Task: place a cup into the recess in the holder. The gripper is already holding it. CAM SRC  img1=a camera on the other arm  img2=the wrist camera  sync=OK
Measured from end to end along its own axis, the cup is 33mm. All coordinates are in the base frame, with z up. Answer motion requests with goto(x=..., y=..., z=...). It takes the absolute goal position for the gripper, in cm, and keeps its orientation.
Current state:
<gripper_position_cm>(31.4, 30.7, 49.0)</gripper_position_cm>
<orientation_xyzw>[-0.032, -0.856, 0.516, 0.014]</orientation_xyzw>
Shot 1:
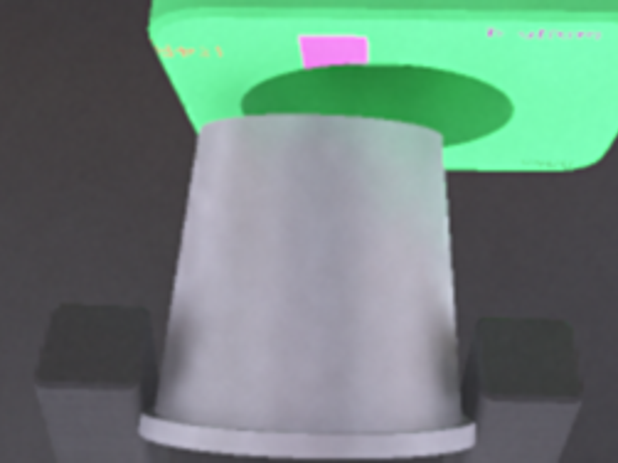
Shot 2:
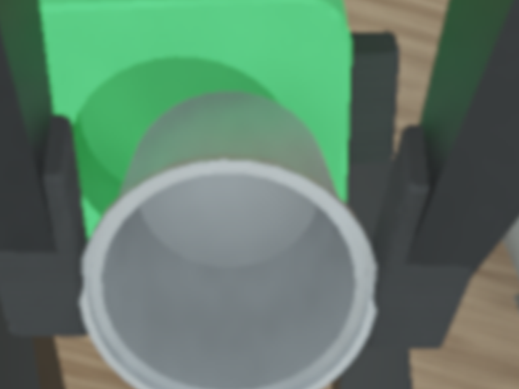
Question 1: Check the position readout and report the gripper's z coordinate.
49.0 cm

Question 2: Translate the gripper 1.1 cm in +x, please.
goto(x=32.5, y=30.7, z=49.0)
